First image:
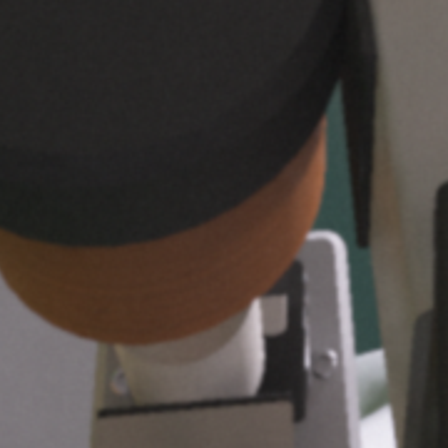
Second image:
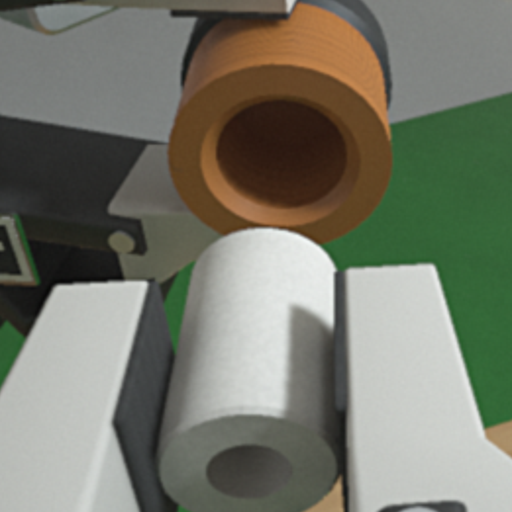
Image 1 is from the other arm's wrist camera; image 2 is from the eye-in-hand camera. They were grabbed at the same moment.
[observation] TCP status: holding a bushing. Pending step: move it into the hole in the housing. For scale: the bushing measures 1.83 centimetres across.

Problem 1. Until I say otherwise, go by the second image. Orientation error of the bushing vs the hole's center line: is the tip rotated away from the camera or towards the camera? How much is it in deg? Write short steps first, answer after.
If it were straight, the bushing would be seen about 42° from end-on
It's seen about 41° from end-on
Its tail end leans 42 - 41 = 1° towards the camera, so its tip points away from the camera
So: 1° away
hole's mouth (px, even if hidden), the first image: (155, 163)
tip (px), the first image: (179, 282)
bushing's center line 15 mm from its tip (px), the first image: (189, 328)
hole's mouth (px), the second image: (281, 163)
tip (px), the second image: (265, 286)
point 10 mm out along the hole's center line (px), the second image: (278, 201)
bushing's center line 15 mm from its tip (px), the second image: (257, 375)
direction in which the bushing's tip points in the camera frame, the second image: [-0.09, -0.56, 0.83]
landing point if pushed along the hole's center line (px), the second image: (276, 163)
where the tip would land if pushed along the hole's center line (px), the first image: (156, 170)
